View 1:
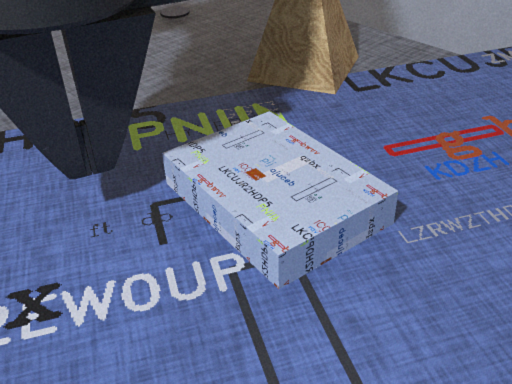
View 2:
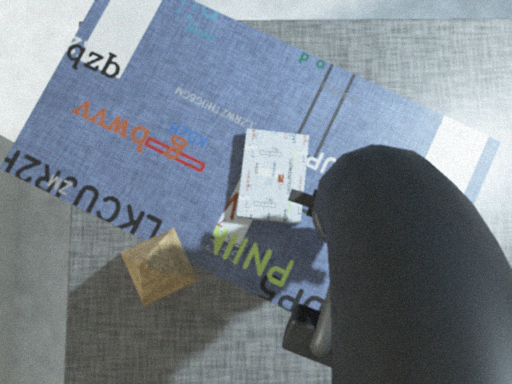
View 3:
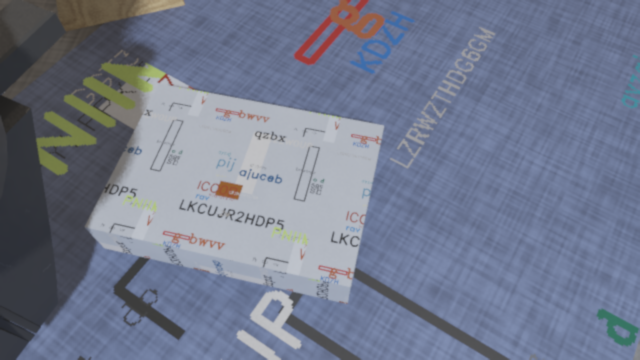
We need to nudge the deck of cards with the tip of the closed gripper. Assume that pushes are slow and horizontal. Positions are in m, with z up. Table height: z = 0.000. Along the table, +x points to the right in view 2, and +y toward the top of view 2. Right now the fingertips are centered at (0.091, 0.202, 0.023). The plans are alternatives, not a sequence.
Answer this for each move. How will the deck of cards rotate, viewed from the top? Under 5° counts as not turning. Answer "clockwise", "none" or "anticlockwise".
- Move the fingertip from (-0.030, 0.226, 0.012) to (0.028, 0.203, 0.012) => anticlockwise
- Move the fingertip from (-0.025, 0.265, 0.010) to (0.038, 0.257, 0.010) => clockwise
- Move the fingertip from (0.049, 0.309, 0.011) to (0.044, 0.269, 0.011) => clockwise
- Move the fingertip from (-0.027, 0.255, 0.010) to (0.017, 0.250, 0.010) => none
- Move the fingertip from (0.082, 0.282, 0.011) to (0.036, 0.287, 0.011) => anticlockwise
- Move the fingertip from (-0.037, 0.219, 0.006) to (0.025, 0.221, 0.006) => anticlockwise
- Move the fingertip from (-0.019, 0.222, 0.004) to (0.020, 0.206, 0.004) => anticlockwise
